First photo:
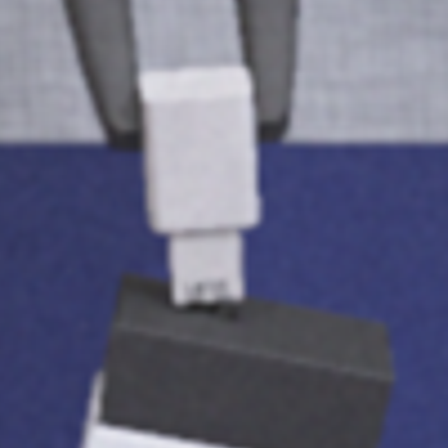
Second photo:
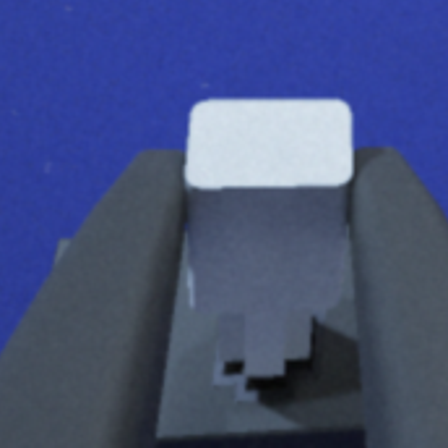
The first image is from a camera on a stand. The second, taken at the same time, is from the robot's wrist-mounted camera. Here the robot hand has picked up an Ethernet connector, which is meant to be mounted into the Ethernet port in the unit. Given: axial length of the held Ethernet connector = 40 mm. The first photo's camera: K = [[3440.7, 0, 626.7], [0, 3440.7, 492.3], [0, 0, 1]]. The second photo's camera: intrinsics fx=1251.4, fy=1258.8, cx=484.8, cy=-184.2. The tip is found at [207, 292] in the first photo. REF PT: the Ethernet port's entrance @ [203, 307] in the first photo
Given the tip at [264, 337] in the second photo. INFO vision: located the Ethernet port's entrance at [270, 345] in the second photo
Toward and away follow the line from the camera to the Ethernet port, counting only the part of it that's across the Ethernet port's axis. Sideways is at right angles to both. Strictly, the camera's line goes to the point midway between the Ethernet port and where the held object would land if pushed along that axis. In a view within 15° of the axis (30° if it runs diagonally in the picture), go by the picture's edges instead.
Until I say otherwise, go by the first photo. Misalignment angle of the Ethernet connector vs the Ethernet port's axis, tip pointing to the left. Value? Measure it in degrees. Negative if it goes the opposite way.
-13

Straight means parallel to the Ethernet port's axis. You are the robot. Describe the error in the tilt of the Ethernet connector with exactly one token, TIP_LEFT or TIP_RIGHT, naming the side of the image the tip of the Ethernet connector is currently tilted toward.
TIP_RIGHT

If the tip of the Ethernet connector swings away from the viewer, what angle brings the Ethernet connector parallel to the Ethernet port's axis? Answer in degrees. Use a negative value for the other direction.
-10

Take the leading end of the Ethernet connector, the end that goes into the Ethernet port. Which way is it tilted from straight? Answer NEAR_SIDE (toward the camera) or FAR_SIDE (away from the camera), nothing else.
FAR_SIDE

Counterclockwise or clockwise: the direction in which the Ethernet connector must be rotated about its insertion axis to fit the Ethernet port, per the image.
clockwise

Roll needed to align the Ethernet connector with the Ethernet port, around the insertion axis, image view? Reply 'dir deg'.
cw 6

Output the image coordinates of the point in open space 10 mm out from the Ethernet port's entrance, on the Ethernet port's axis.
[215, 254]

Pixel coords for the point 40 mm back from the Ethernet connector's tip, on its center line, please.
[195, 84]

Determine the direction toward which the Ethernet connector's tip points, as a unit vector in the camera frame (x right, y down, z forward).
[-0.01, 0.86, 0.51]

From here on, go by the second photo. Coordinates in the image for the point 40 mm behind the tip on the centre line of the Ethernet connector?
[270, 142]

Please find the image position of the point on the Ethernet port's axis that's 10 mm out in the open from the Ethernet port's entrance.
[251, 314]

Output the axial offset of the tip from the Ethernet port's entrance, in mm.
2.8 mm

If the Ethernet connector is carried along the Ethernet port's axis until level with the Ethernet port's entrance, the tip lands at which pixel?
[270, 345]

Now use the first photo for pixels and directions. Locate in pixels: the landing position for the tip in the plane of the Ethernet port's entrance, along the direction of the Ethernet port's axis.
[204, 307]
